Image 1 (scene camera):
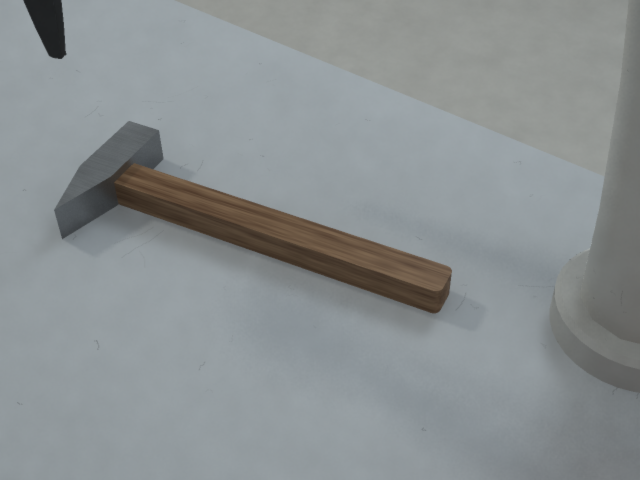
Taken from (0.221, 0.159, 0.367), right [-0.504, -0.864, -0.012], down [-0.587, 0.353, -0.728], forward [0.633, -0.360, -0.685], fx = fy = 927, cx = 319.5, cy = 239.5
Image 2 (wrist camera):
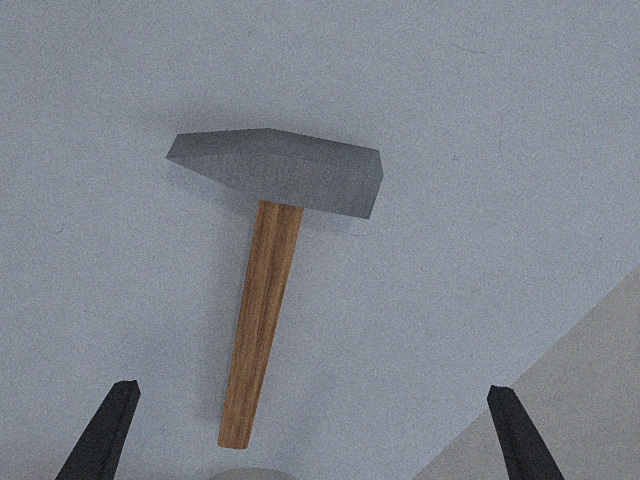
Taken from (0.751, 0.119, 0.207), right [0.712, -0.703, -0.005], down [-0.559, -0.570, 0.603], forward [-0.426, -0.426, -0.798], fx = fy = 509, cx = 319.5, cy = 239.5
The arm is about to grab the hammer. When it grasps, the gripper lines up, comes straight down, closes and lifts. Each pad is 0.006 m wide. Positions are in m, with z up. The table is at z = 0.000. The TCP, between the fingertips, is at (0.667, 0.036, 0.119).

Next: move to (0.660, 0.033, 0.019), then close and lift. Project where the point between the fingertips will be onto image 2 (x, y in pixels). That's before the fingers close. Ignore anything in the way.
(310, 209)

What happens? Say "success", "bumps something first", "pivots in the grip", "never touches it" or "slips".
slips
